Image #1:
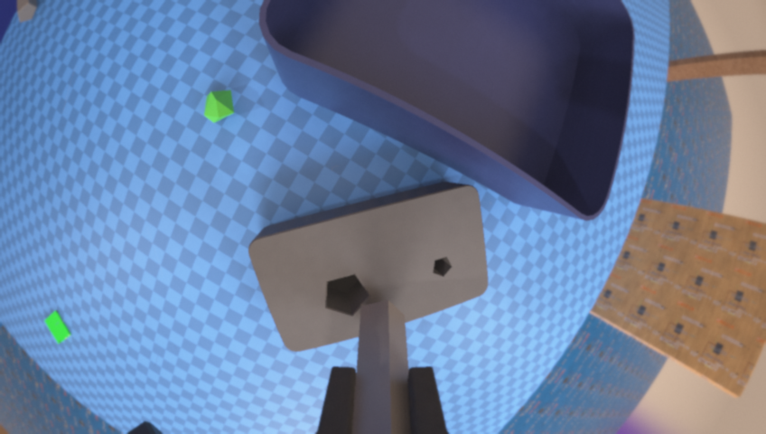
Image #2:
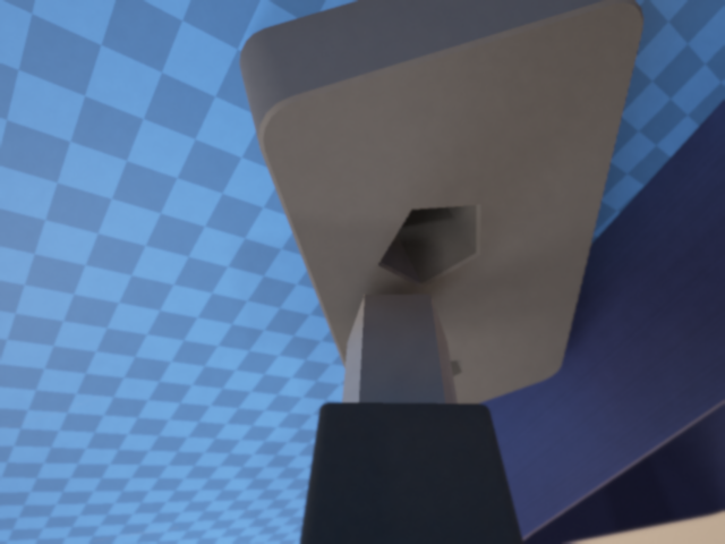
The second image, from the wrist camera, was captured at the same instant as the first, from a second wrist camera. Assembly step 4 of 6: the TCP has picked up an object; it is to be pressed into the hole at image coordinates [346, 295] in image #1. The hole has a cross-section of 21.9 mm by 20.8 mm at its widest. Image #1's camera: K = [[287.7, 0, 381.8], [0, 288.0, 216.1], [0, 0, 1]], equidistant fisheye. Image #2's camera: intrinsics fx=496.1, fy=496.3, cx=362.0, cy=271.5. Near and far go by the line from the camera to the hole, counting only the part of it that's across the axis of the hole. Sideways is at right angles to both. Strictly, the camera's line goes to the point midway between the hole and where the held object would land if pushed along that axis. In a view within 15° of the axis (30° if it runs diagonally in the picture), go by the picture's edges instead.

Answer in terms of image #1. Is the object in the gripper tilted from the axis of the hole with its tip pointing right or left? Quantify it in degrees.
16.2° right
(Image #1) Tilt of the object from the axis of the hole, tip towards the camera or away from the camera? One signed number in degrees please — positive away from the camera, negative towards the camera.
-14.4
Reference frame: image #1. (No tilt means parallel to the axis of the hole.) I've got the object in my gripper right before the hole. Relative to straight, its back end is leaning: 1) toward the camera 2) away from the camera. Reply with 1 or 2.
2
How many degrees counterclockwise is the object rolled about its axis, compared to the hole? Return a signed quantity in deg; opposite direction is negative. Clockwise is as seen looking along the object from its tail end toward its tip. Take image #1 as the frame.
+8.3
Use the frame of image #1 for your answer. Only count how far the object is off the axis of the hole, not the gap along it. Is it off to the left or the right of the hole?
right
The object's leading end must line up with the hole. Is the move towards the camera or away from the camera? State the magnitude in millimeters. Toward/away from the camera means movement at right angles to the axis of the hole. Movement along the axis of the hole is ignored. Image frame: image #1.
13 mm towards
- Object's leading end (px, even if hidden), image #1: (381, 314)
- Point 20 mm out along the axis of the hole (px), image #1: (351, 315)
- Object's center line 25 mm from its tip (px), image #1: (380, 356)
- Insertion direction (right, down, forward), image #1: [-0.22, -0.17, 0.96]
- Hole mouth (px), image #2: (434, 246)
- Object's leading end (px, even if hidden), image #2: (397, 327)
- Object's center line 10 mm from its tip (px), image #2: (398, 360)
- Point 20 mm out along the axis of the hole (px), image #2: (476, 320)
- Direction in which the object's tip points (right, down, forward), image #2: [0.03, -0.55, 0.84]
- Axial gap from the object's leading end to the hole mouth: 6 mm
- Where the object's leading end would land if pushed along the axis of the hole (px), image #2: (388, 305)
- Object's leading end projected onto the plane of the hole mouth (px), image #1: (378, 308)
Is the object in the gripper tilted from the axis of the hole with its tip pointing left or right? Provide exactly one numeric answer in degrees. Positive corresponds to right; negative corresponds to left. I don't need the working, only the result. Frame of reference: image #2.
+11.4
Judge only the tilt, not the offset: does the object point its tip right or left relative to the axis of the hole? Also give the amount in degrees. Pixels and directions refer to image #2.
11.4° right
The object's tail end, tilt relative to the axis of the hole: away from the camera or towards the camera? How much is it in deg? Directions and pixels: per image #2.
18.3° towards
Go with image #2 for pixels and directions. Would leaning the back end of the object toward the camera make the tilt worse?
Yes
